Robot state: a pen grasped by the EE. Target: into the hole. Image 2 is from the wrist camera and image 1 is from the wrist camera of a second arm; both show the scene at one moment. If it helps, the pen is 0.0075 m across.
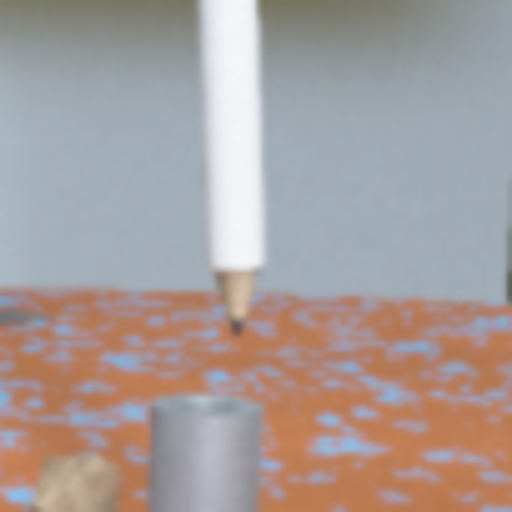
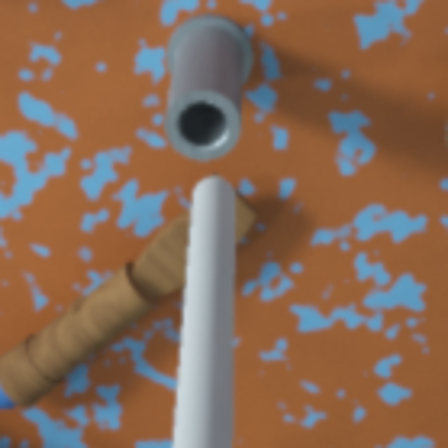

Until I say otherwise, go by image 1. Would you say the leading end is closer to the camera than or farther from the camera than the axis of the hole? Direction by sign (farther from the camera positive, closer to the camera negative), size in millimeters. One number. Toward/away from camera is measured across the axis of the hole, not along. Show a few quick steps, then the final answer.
Image 1: leading end at (237, 335), hole at (207, 404)
Image 2: leading end at (215, 175), hole at (202, 125)
Let g be the gap along the axis, d the offset away from image 1's camera, and s the offset to the right in image 1
s ≈ 3.5 mm
In image 1 it looks 9.2 mm out along the axis: 0.98 g + 0.18 d = 9.2
In image 2 it looks 3.2 mm across the axis (right is positive): 0.87 d - 0.49 s = 3.2
Solving: g = 8.4 mm, d = 5.6 mm
=> 5.6

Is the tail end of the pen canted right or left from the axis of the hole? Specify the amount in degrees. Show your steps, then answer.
Leading end at (237, 335)
30 mm back along its center line: (231, 107)
If it were straight, that would be at (244, 107)
The difference has a component of 13.6 px left
At about 7.77 px/mm, that's 13.6 / 7.77 = 1.8 mm
Its tail end leans asin(1.8 / 30) = 3° that way, so its leading end points right
=> 3° left

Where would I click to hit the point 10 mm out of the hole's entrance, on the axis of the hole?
(210, 328)

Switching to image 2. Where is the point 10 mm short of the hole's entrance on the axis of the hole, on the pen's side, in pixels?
(200, 149)

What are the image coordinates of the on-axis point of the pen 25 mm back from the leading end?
(212, 236)

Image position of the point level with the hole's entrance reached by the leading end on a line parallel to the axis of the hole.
(216, 154)

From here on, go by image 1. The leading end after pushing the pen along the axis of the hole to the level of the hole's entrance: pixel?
(234, 398)

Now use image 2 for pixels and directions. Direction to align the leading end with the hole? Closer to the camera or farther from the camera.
closer

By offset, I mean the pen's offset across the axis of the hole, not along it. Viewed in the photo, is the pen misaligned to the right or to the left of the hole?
Right

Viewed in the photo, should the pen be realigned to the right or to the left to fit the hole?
Left

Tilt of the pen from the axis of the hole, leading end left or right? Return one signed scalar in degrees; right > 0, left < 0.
-1
